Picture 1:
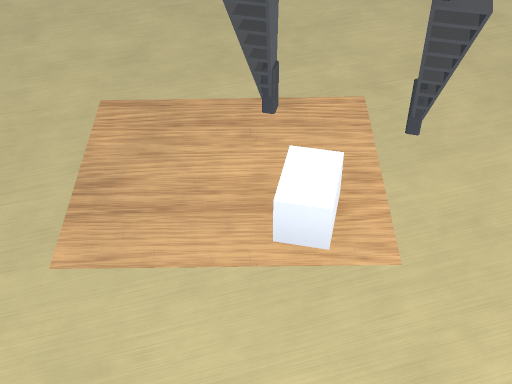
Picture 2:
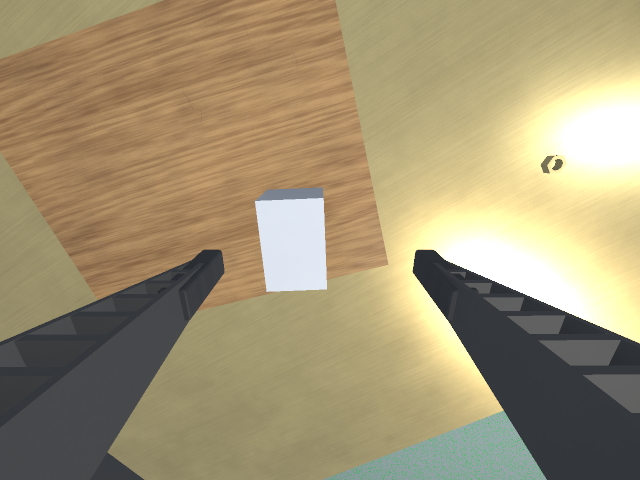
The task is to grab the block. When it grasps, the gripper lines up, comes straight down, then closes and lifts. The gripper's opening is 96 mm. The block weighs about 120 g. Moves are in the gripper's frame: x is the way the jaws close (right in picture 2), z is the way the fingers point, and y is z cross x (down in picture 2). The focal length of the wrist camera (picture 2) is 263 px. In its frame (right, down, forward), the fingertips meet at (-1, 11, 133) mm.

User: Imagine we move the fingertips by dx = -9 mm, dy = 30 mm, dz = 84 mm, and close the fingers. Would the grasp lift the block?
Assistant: Yes.

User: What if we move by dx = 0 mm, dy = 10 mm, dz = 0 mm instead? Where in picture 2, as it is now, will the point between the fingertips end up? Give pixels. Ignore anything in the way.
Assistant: (318, 279)

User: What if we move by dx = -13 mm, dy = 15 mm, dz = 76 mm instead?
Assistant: (302, 238)
